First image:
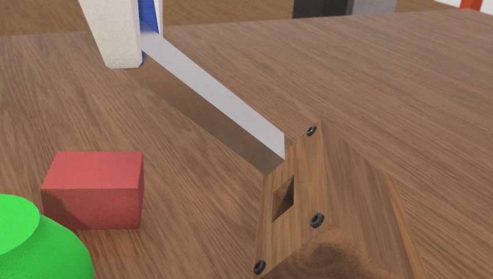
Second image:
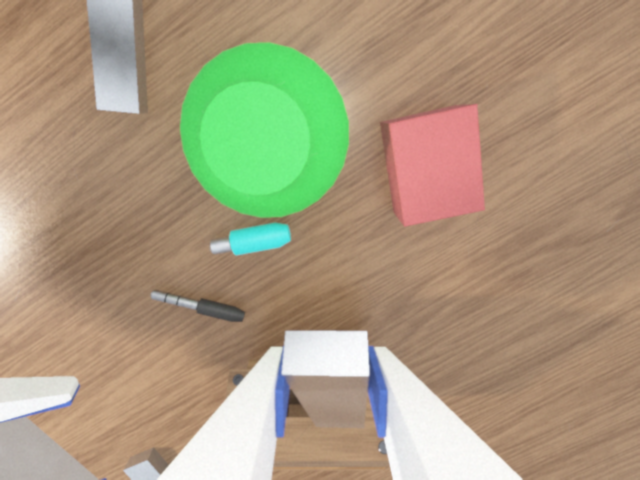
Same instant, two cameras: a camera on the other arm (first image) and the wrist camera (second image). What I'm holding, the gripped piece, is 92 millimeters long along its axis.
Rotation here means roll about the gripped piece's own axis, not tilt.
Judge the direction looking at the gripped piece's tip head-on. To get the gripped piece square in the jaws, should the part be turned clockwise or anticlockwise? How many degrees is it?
2.1° clockwise
